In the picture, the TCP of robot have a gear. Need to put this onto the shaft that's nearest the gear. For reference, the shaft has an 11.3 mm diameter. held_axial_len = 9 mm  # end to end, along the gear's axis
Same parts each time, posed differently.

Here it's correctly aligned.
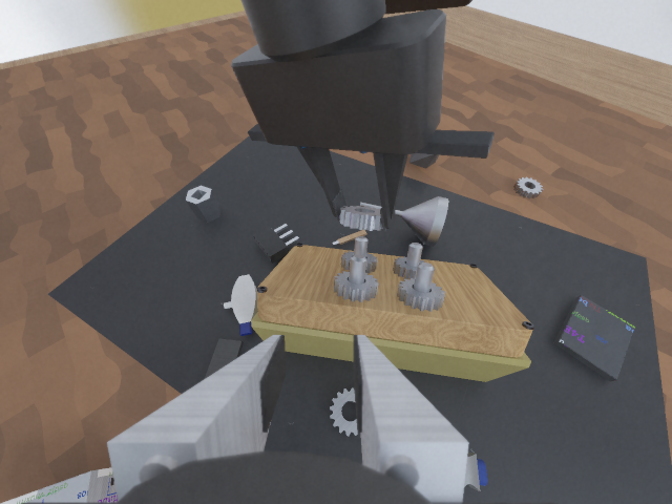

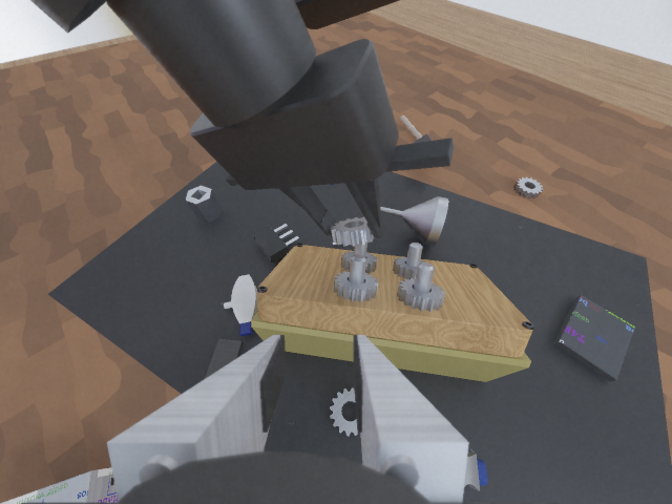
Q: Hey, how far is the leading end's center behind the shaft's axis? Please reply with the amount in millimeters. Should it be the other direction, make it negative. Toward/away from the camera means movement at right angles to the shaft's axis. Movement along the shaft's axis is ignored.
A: 0
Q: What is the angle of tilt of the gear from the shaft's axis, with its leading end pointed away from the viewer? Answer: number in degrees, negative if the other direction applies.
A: 4
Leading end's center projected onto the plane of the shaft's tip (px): (353, 255)
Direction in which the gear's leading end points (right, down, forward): [0.15, 0.91, 0.39]

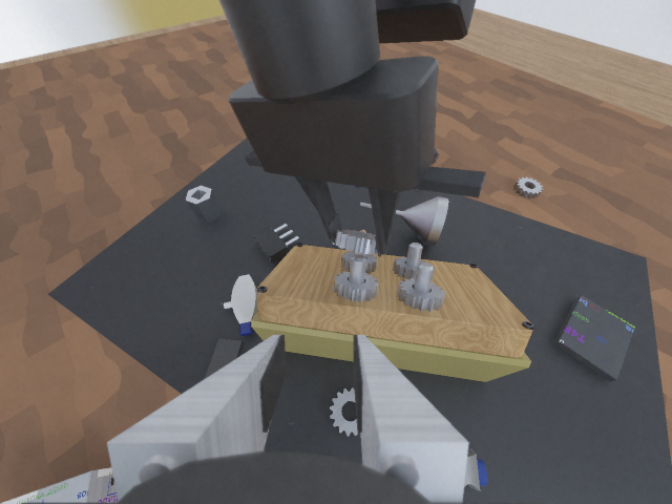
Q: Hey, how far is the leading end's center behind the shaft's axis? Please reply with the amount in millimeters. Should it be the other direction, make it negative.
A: -5
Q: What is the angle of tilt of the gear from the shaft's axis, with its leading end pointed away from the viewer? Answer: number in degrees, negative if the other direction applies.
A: -7
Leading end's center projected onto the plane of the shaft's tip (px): (357, 258)
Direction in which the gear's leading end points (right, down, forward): [-0.17, 0.96, 0.23]
